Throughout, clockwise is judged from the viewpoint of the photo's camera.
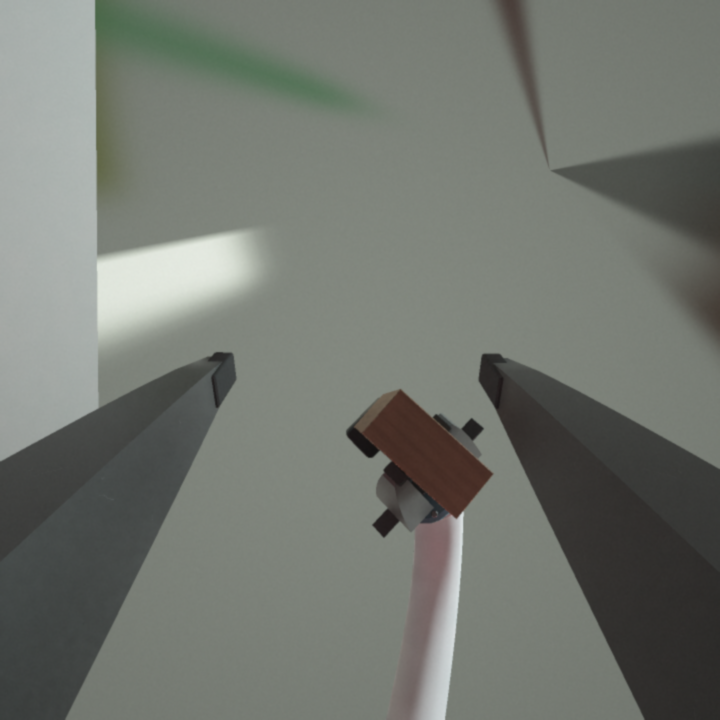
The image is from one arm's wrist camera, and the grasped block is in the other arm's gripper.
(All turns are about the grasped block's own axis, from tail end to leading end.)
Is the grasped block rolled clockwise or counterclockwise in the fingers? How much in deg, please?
2.5 deg counterclockwise
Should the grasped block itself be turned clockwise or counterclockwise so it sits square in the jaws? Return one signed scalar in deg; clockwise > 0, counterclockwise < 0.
2.5
